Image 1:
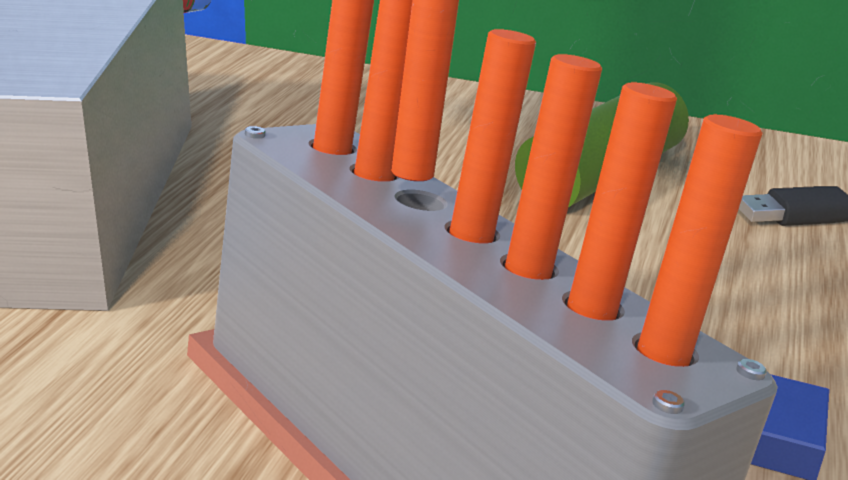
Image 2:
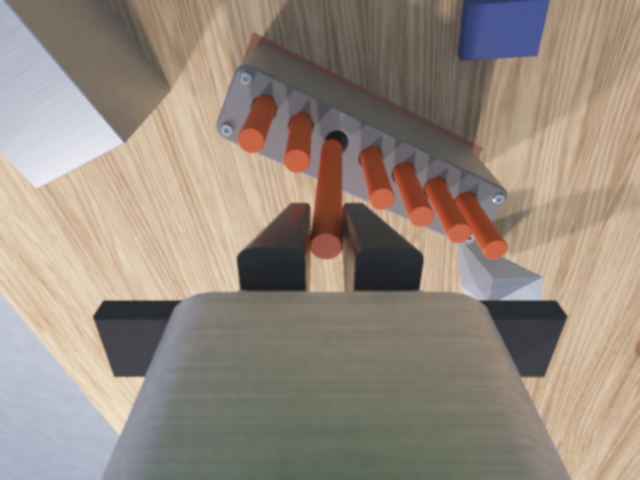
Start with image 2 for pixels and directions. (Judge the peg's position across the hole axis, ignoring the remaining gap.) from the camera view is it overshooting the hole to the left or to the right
to the left
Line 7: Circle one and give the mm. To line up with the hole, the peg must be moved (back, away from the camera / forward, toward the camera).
Forward, toward the camera, 1.2 mm
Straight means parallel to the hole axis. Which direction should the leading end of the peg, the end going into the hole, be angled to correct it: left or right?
left
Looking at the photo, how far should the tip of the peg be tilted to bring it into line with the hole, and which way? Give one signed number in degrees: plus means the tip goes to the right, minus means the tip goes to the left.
-2°
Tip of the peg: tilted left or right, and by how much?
Right by 2°
